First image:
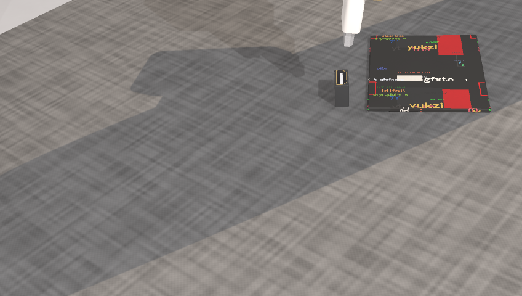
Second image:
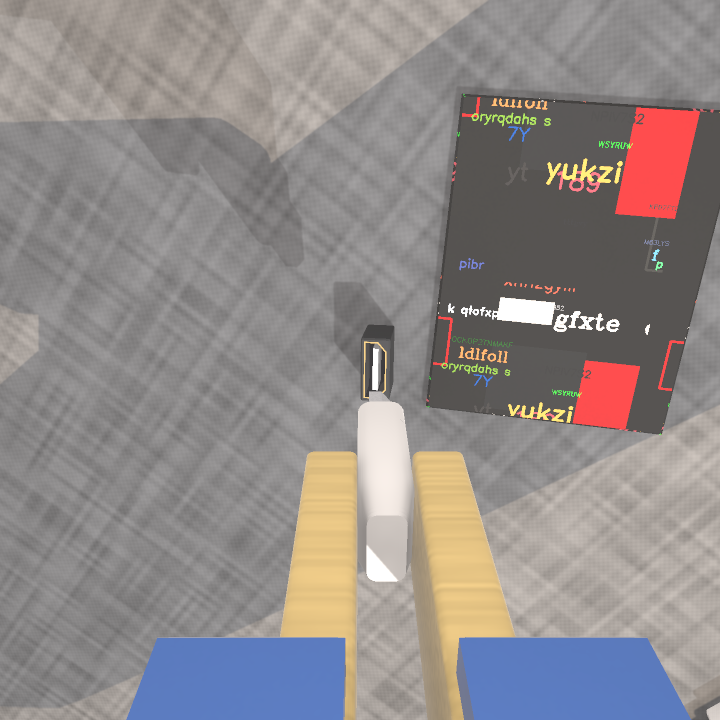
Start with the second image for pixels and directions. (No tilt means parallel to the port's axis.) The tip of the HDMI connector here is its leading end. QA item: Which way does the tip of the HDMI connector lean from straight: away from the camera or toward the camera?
The tip leans 2.3° toward the camera.
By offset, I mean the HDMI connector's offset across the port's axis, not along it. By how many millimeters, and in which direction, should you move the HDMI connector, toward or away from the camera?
2 mm toward the camera
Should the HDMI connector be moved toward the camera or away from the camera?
toward the camera
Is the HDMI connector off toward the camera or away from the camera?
away from the camera
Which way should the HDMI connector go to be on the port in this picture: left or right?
left
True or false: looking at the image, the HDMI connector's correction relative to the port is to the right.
False
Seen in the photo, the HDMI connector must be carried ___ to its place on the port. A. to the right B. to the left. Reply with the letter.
B
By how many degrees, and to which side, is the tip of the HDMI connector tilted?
8.6° to the left
